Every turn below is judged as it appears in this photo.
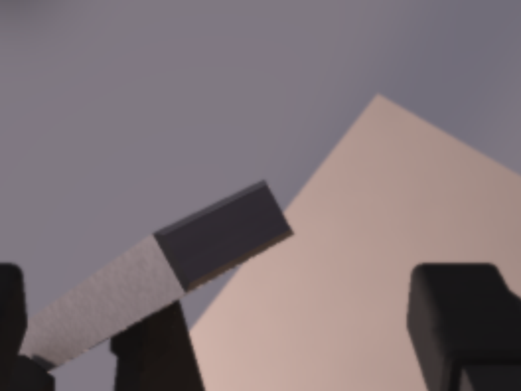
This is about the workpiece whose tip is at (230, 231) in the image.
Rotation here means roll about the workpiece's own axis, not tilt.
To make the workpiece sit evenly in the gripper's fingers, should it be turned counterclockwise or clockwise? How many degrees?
Counterclockwise, 9.0 degrees
